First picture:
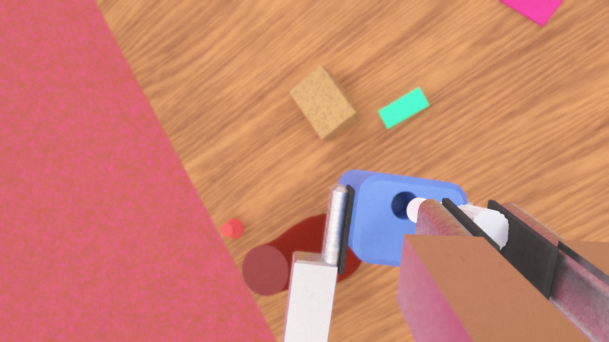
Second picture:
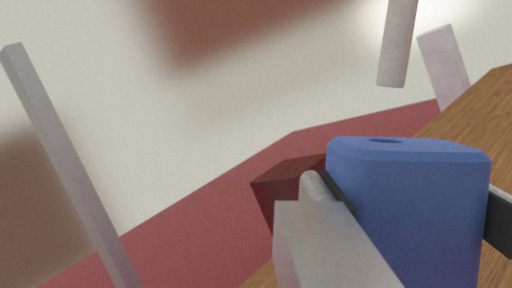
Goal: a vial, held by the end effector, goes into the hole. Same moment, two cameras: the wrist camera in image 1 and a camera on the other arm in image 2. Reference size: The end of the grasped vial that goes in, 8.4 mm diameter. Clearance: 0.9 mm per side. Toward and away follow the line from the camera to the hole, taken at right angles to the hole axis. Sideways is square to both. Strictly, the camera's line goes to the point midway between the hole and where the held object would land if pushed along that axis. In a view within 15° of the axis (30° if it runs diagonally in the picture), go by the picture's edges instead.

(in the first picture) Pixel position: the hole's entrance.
(405, 205)

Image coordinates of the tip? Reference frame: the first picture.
(418, 210)

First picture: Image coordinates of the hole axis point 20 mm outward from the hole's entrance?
(421, 211)

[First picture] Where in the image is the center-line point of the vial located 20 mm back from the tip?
(443, 217)

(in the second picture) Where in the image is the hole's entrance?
(385, 140)

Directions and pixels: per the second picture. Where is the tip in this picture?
(389, 86)

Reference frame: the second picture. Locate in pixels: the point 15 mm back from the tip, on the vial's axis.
(397, 35)

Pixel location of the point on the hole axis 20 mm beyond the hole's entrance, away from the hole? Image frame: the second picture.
(390, 73)

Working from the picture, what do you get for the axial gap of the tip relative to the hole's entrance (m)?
0.016

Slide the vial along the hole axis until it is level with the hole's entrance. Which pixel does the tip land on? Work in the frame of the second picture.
(385, 140)

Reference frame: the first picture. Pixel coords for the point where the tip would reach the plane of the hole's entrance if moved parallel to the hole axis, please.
(405, 205)

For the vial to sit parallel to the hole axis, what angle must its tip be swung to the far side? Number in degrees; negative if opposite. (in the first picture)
5

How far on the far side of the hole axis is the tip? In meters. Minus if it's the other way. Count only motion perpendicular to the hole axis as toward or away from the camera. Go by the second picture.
0.000
